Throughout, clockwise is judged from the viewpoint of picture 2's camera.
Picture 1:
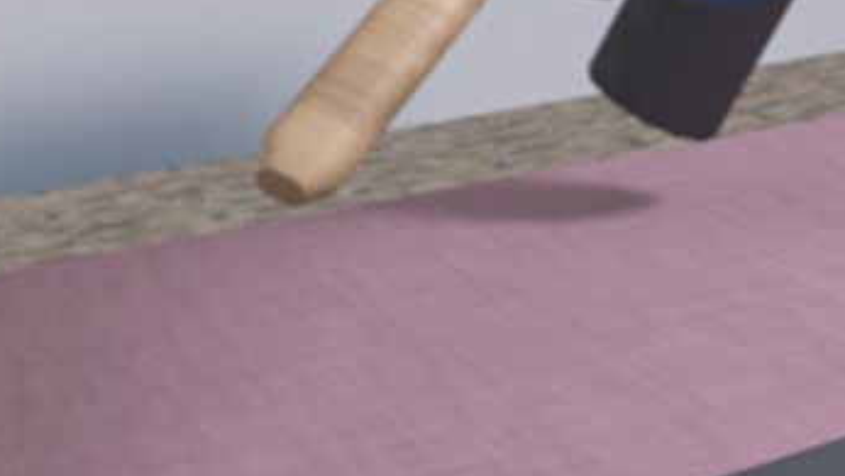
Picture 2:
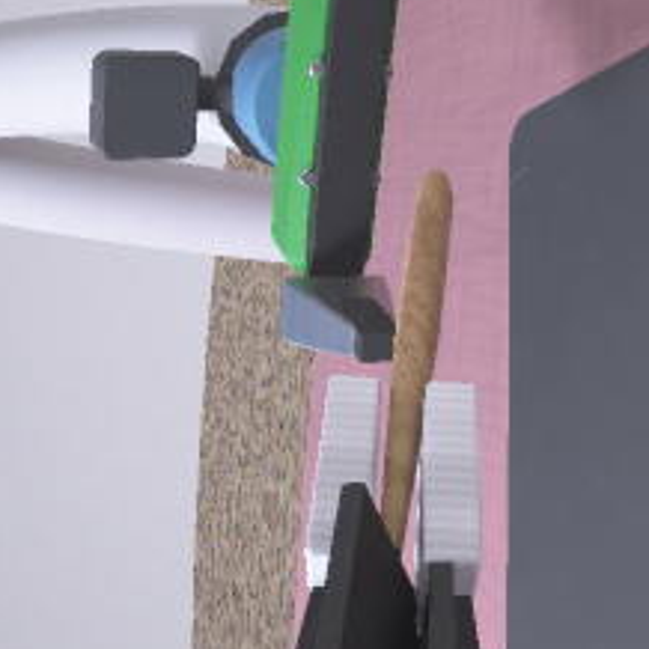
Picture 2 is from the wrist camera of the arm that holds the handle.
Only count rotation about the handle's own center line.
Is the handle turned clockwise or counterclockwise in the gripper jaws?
counterclockwise
